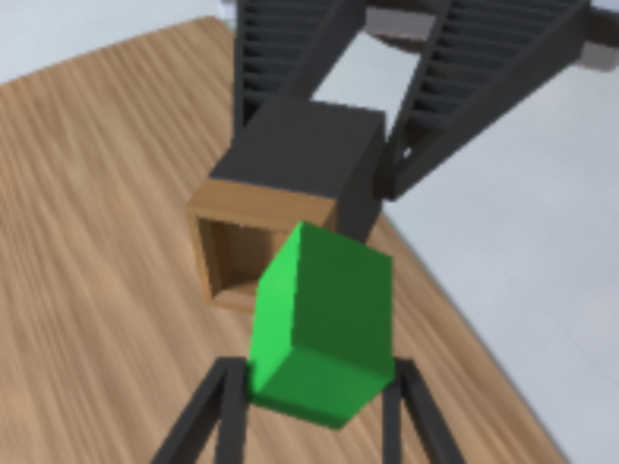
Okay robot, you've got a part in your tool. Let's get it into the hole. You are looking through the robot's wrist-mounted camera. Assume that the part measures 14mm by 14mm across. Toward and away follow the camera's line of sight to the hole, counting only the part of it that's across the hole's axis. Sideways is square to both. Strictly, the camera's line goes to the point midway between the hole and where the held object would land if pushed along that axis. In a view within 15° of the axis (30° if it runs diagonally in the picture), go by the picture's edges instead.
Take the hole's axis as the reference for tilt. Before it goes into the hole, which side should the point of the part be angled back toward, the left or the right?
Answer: It should be angled back toward the right.
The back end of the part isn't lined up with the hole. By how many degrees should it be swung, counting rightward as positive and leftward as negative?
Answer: -16°
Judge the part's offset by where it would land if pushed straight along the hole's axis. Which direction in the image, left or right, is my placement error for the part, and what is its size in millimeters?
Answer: Right, 8.5 mm
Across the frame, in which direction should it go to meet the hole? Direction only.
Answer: left
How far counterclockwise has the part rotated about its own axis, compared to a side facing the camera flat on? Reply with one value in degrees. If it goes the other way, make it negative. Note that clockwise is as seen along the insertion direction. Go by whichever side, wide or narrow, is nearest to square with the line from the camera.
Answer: -25
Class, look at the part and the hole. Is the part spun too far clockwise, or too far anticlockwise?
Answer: clockwise
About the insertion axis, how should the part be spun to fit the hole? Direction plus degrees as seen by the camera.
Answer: CCW 30°
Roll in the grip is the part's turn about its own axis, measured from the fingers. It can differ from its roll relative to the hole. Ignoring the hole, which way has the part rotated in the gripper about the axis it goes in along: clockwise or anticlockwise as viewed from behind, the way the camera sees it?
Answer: clockwise
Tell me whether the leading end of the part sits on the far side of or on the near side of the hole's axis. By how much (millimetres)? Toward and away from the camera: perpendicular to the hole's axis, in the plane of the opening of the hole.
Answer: Near side, 11.3 mm
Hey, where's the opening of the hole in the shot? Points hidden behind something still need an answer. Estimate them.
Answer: (256, 270)
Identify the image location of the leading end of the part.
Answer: (324, 266)
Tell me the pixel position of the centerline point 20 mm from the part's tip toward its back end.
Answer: (317, 379)
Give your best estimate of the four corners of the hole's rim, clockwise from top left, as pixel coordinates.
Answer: (205, 224), (300, 242), (305, 314), (218, 295)
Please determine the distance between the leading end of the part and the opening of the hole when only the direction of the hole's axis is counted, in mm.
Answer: 3.0 mm
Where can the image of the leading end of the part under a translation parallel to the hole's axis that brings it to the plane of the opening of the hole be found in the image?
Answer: (331, 252)
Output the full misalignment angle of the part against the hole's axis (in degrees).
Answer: 17°
